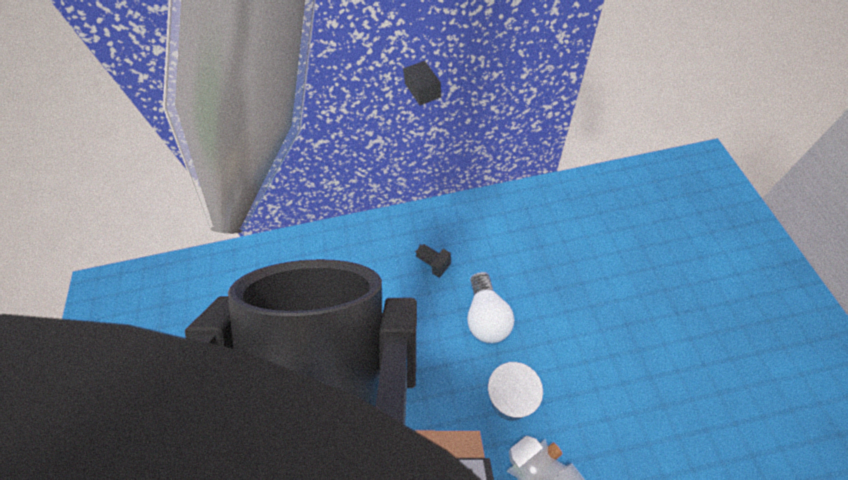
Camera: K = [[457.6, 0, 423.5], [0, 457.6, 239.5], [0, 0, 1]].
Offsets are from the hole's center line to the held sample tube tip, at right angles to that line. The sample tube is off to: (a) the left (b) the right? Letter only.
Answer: a
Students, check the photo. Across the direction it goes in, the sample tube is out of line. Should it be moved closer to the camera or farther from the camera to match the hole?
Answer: Closer
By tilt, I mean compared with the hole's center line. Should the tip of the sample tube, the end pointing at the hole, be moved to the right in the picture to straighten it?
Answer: Yes
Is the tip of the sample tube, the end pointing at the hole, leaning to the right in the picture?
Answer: No
